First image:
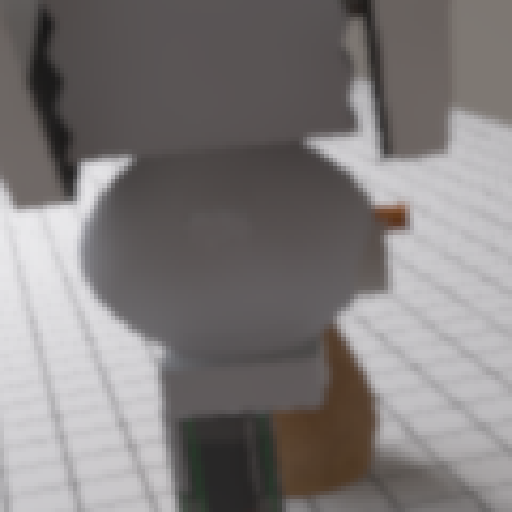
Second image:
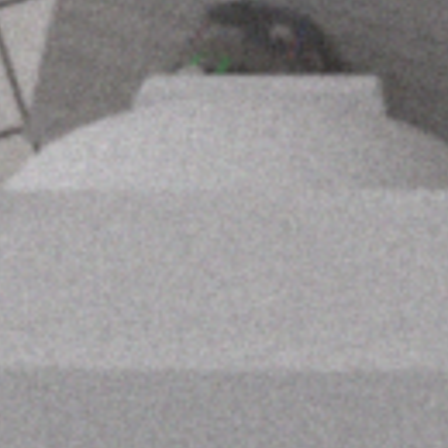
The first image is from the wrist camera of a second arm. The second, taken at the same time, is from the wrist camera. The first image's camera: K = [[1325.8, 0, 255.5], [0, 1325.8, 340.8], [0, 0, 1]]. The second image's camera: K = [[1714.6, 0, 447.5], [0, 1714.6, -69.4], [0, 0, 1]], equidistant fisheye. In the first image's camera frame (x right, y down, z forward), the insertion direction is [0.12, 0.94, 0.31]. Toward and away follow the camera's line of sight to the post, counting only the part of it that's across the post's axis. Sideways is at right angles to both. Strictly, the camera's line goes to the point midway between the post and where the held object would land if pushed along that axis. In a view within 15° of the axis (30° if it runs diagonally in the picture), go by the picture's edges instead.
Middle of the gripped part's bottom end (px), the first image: [247, 392]
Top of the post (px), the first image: [215, 404]
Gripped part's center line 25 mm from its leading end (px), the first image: [230, 252]
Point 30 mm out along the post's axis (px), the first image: [191, 237]
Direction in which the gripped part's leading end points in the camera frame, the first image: [0.11, 0.94, 0.31]
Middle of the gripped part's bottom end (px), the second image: [265, 159]
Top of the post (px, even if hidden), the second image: [215, 154]
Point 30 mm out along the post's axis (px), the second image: [182, 236]
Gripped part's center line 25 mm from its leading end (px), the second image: [247, 227]
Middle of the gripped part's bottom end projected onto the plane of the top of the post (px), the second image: [266, 155]
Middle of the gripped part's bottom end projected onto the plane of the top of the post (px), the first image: [248, 401]
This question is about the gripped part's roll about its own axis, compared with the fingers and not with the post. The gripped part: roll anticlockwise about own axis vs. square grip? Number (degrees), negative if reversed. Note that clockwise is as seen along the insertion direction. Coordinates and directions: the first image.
+0.1
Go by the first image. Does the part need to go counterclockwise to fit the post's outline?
No
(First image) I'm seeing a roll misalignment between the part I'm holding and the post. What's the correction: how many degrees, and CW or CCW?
15.8° CW
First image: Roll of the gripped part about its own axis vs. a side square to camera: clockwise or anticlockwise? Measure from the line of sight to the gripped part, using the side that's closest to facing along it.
Clockwise
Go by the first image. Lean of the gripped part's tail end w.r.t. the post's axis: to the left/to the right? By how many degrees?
0.7° right
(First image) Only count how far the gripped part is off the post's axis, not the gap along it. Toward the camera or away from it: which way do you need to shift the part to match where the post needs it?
Away
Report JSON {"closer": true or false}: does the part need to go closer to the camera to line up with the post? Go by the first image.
{"closer": false}
